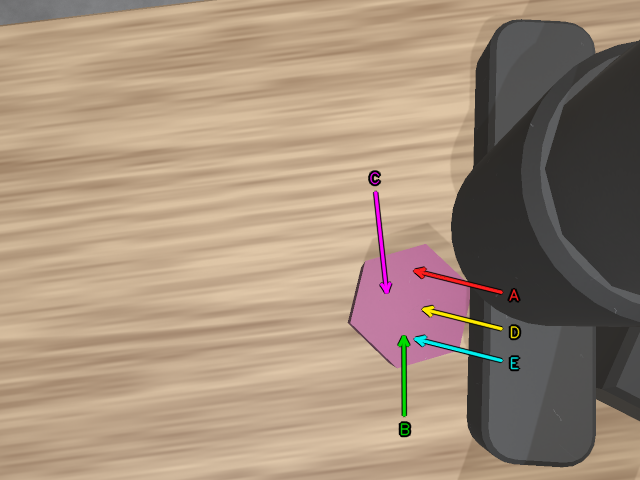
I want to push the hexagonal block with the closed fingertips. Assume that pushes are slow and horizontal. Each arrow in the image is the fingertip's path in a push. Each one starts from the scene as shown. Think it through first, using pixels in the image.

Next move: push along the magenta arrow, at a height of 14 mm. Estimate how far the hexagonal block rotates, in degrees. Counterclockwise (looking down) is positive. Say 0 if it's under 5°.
Center of mass: (406, 306)
Path: (375, 192) to (386, 291)
Looking along the push, its line passes 8 mm right of the center of mass.
Pushing on the right turns it counterclockwise.
Answer: 16

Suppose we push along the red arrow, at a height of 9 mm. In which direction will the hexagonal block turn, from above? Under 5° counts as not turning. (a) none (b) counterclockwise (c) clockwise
Center of mass: (406, 306)
Path: (501, 292) to (415, 271)
Looking along the push, its line passes 17 mm right of the center of mass.
Pushing on the right turns it counterclockwise.
Answer: b
